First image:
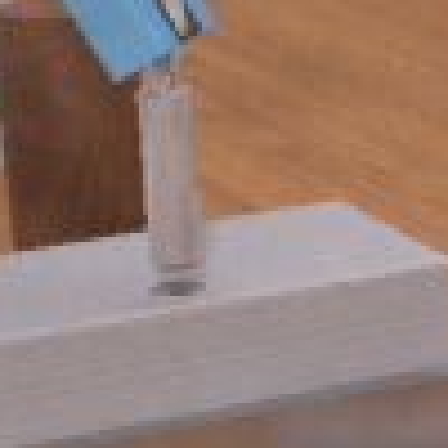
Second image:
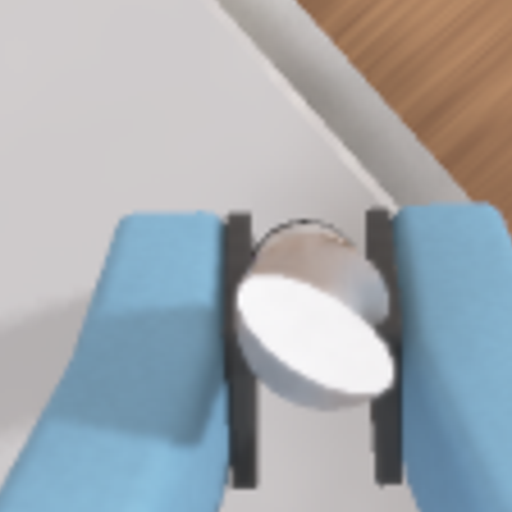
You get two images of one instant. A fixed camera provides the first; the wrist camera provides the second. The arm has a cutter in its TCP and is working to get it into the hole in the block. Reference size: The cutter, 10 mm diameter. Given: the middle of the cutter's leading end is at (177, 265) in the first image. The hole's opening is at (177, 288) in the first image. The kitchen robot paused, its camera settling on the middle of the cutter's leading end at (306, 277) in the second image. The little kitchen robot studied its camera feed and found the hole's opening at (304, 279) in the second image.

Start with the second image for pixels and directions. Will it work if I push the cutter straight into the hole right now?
Yes. It's lined up and straight, so push it straight in.
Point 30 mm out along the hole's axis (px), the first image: (165, 134)
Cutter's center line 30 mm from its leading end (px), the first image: (165, 110)
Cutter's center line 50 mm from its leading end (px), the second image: (311, 308)
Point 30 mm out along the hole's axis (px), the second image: (306, 295)
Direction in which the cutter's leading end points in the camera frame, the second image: [-0.01, -0.07, 1.00]
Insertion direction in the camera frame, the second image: [-0.01, -0.07, 1.00]
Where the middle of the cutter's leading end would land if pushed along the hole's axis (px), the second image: (305, 275)
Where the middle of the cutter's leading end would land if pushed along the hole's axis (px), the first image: (179, 288)
